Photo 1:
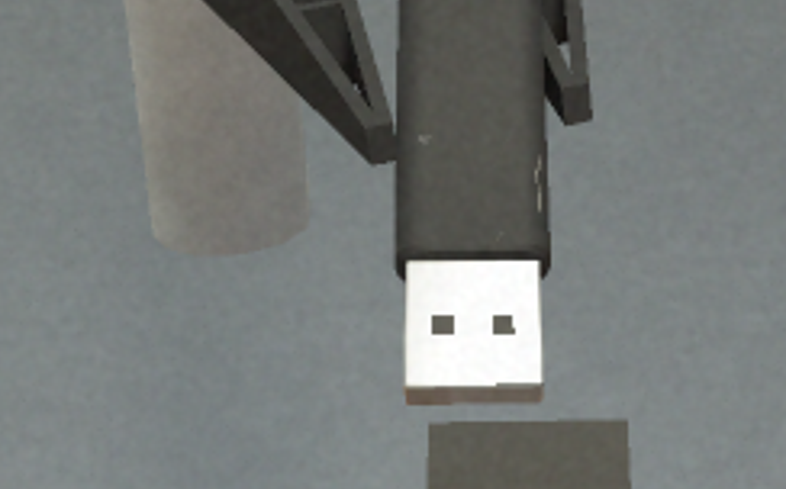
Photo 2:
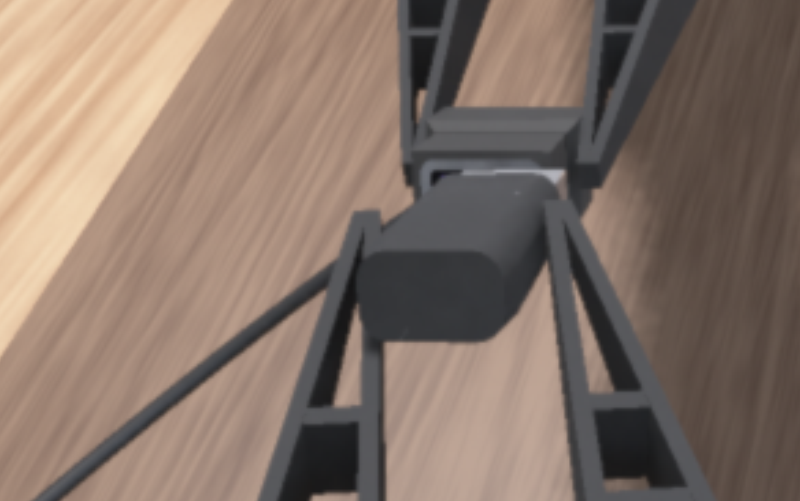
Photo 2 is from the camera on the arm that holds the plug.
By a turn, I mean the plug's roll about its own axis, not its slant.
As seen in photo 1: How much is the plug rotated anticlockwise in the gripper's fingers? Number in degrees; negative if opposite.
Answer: 0.0
